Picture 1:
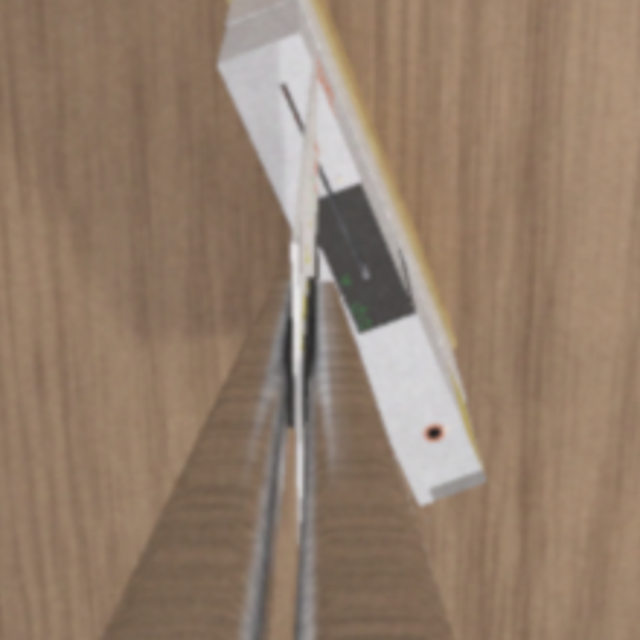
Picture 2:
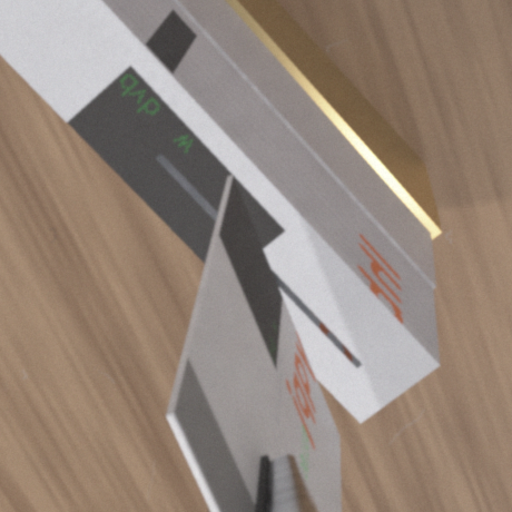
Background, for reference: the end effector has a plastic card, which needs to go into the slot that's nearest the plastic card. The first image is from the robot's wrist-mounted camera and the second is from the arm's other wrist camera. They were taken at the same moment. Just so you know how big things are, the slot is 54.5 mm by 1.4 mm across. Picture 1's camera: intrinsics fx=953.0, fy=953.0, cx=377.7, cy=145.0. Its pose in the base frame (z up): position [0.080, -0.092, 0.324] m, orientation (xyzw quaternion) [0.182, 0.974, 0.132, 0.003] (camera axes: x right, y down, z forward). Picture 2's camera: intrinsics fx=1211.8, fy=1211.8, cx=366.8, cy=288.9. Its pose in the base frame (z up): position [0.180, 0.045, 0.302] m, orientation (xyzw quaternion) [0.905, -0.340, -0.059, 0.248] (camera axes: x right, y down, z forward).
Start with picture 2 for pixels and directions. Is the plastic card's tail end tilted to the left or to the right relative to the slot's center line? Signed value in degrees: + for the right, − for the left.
2
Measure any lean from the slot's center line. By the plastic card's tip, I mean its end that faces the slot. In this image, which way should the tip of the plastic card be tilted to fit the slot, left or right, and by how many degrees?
Right, 2 degrees
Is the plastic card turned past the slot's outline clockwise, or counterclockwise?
clockwise
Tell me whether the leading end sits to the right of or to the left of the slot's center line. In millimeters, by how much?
Right, 5.8 mm
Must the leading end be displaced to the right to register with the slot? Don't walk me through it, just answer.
No
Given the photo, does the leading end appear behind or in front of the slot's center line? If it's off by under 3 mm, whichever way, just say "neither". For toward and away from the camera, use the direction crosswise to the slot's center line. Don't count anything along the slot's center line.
Behind
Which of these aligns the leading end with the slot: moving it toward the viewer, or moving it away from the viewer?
Toward
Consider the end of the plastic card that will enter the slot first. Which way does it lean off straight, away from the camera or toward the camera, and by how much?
Away from the camera, 3°
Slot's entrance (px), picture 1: (326, 185)
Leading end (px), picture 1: (316, 170)
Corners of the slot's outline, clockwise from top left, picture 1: (281, 88), (286, 86), (368, 274), (363, 276)
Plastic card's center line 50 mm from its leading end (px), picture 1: (307, 283)
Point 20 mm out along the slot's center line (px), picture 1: (329, 221)
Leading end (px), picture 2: (286, 311)
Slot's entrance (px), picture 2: (262, 265)
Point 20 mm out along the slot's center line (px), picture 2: (252, 312)
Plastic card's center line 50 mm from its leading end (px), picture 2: (275, 453)
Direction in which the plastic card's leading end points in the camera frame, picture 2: [-0.03, -0.38, 0.92]
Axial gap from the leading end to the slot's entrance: 7.7 mm
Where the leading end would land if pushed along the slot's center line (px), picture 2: (289, 294)
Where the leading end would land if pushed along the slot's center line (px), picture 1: (315, 158)
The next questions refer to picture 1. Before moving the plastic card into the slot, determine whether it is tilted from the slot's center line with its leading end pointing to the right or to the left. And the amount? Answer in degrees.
Right, 3°
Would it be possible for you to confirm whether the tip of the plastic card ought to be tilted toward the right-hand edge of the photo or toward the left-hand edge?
It ought to be tilted toward the left-hand edge.
